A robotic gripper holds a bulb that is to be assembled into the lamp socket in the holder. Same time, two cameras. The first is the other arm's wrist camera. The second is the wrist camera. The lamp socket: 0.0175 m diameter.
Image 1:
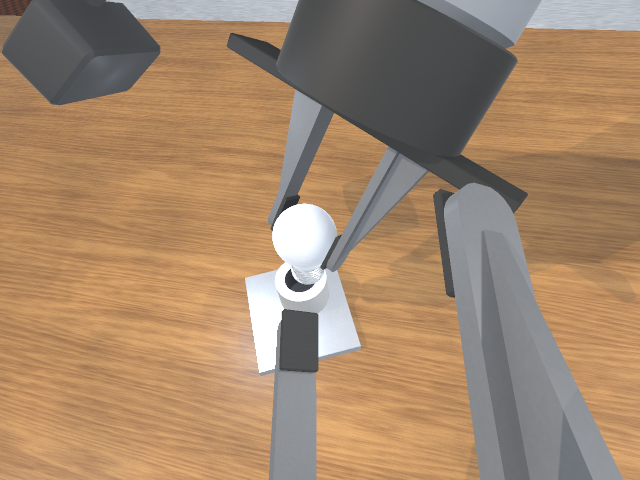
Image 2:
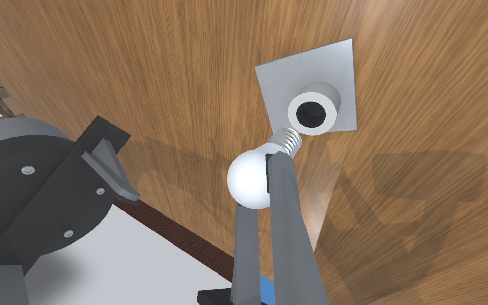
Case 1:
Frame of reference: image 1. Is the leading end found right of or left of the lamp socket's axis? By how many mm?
Right, 4.8 mm
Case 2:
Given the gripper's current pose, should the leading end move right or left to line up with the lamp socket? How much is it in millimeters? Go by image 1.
Left, 4.8 mm
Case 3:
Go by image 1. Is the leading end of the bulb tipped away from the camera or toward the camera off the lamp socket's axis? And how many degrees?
Away, 9°
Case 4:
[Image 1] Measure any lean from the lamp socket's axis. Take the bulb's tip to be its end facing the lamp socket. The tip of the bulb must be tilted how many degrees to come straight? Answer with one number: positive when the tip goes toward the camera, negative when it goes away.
+9°
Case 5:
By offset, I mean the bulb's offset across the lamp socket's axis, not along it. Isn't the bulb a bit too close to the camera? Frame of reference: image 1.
Yes
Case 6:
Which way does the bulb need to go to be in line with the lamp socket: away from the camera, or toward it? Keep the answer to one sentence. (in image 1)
It needs to go away from the camera.
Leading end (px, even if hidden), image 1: [308, 269]
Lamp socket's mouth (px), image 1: [300, 278]
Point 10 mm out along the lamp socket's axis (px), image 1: [298, 268]
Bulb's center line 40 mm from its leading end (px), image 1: [304, 230]
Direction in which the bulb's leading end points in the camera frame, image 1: [0.02, 0.48, 0.88]
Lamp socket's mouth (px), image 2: [310, 115]
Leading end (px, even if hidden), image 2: [288, 138]
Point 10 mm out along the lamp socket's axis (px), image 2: [306, 122]
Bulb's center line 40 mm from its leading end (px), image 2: [250, 186]
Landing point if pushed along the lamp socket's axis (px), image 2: [298, 123]
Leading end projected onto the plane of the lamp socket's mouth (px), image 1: [312, 289]
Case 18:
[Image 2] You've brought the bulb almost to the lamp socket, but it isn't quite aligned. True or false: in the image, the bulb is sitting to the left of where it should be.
True
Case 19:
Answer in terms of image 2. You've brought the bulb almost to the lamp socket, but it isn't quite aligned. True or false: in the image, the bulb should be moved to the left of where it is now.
False
